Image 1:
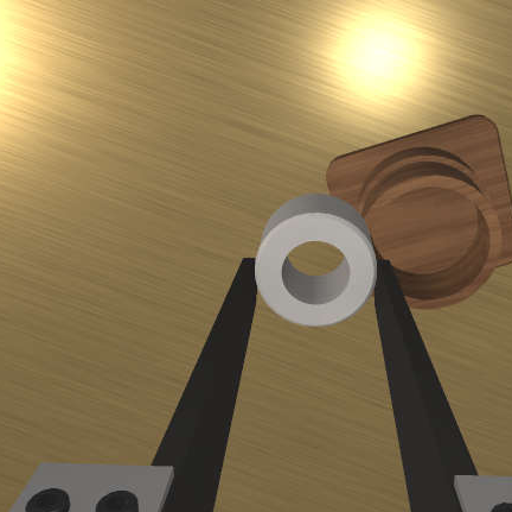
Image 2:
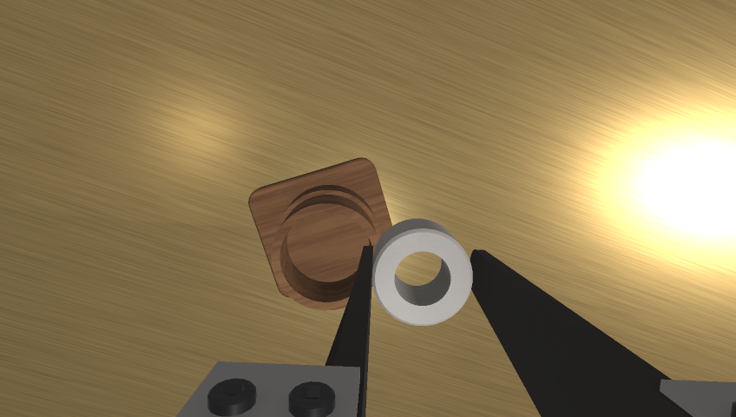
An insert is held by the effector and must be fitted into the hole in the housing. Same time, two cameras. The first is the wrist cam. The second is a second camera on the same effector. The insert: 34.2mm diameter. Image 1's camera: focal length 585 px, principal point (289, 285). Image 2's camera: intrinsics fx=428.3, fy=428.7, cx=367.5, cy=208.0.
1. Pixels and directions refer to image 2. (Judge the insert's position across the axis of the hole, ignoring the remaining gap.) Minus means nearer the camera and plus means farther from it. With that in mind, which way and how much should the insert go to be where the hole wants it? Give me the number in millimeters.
-9.2 mm

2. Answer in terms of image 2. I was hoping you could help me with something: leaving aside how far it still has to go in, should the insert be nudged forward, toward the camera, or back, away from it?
forward

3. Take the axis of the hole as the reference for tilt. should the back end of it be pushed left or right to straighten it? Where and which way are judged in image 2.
right

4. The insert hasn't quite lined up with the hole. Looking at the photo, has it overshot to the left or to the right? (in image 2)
It has overshot to the right.

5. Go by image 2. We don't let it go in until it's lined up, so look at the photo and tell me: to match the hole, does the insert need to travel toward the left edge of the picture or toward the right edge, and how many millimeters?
Toward the left edge, 33.6 mm

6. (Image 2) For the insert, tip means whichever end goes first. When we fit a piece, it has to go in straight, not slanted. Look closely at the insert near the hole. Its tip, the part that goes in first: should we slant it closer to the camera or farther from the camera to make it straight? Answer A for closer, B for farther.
A

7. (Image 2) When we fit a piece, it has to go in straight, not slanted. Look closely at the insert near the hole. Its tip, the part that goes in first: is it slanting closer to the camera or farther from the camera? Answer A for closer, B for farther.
B

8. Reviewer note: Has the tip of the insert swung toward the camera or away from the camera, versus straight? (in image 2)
The tip has swung 3° away from the camera.
